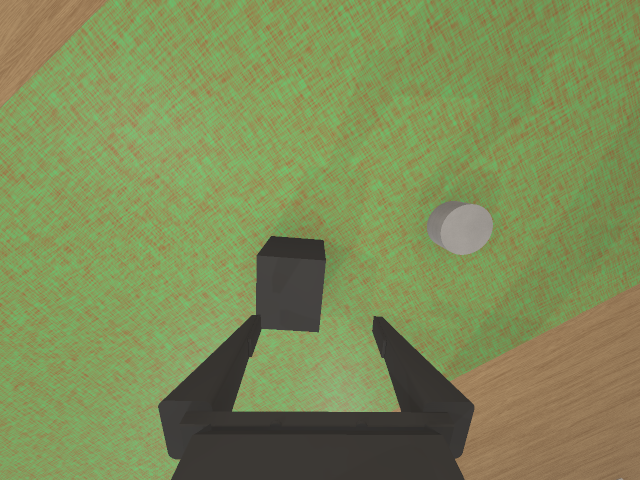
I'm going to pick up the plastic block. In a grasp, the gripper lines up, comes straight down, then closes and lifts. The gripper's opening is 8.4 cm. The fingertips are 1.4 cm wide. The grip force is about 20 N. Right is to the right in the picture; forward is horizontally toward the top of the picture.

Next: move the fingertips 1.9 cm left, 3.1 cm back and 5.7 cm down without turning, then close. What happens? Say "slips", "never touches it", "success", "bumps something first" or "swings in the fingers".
slips
